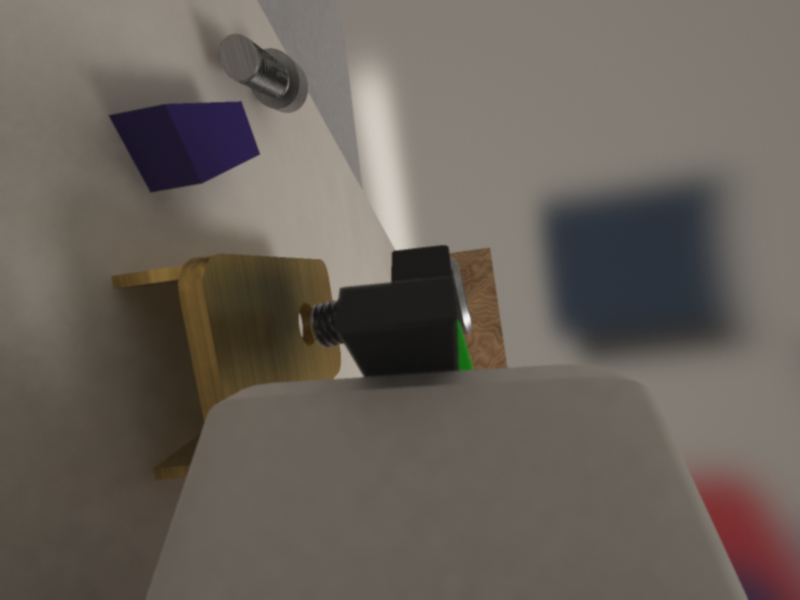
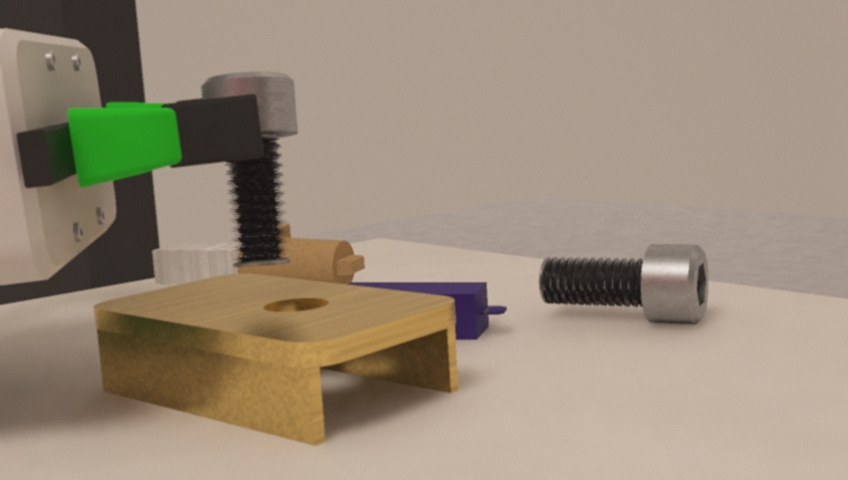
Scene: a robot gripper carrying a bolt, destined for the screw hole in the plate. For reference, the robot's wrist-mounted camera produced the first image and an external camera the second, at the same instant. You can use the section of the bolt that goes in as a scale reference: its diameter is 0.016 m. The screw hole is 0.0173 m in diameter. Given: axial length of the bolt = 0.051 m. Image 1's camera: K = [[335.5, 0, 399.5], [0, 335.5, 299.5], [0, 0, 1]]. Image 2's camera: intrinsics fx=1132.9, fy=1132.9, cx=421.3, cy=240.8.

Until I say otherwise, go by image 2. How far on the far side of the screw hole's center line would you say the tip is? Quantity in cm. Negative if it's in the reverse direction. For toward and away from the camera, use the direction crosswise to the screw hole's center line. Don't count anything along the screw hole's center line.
1.04

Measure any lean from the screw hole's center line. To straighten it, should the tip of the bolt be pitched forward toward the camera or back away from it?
The tip should be pitched back away from the camera.

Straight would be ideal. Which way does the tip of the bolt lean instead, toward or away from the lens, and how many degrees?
Toward the lens, 9°

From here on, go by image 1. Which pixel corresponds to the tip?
[320, 325]

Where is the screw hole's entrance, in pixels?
[308, 324]

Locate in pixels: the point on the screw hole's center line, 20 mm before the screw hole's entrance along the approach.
[358, 317]

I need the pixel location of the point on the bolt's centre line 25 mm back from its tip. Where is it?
[388, 311]

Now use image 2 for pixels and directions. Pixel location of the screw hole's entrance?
[296, 304]

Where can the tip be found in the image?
[261, 265]

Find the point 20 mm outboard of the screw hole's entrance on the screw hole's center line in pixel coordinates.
[290, 229]

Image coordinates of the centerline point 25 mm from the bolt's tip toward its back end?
[254, 172]

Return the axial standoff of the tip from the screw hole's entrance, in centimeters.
0.95

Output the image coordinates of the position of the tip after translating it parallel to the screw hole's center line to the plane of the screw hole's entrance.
[264, 299]

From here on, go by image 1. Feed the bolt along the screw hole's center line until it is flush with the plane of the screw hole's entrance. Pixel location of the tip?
[294, 329]
